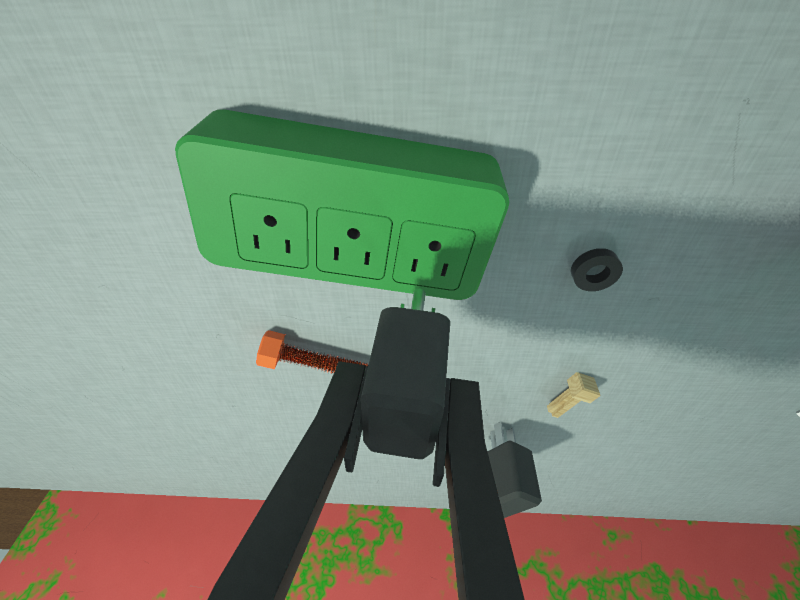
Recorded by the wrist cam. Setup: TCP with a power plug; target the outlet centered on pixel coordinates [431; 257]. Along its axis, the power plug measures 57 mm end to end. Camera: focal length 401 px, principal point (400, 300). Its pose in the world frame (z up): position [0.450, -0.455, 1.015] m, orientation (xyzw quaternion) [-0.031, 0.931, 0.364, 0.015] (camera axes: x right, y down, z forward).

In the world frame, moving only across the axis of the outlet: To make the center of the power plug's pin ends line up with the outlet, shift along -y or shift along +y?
-y
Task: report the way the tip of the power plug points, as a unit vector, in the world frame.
[-0.09, -0.08, -0.99]
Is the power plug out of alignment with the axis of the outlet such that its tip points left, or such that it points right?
Right
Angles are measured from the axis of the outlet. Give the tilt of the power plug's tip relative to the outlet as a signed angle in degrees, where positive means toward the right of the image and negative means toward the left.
+5°
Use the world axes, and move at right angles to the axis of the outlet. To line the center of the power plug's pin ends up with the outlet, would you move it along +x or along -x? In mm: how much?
-x, 4.2 mm
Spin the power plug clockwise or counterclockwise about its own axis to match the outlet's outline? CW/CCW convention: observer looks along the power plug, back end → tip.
Clockwise
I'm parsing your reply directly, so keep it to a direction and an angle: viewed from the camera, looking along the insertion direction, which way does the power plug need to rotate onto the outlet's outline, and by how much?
clockwise 5°
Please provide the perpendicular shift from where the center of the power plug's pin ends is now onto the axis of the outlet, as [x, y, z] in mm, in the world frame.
[-4.2, -12.9, 0.0]
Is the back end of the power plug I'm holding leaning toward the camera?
No.
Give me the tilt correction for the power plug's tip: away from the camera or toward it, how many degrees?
Away from the camera, 4°
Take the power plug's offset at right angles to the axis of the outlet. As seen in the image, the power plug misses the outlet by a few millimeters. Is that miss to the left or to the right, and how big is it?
To the left, 5.3 mm
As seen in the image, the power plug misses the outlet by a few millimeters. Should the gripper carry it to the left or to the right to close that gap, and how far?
To the right, 5.3 mm
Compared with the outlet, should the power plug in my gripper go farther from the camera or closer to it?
It should go closer to the camera.
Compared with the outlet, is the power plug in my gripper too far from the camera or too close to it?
It's too far from the camera.
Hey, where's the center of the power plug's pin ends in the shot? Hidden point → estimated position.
(418, 301)
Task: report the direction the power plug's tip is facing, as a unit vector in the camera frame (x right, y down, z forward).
[0.14, -0.73, 0.67]
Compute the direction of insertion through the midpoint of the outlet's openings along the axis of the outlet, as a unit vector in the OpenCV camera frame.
[0.05, -0.68, 0.74]
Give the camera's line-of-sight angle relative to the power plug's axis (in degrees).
47 deg
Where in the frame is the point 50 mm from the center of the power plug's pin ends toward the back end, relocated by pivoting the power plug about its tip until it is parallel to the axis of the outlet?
(416, 410)
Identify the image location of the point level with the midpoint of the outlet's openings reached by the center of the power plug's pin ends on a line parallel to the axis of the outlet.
(419, 281)
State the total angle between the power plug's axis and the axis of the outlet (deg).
7 deg
